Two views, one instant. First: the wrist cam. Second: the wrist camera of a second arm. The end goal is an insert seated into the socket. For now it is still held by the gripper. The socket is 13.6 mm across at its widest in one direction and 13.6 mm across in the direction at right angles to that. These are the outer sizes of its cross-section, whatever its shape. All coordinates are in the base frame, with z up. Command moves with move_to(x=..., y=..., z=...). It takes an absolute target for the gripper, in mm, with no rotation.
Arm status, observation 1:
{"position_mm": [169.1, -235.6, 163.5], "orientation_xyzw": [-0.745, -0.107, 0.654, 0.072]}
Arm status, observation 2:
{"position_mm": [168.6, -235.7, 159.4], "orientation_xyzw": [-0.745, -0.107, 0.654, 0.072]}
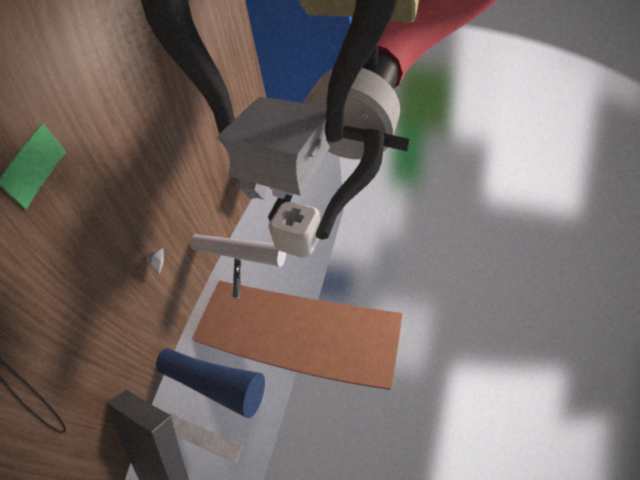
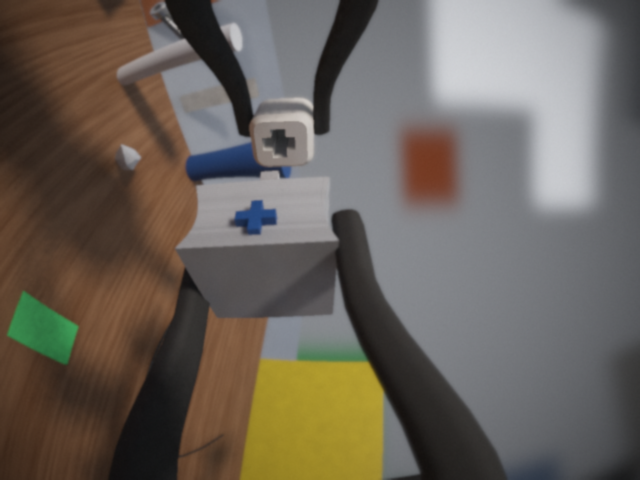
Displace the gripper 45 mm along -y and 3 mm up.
move_to(x=168.6, y=-280.7, z=162.4)

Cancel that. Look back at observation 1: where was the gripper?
[169.1, -235.6, 163.5]
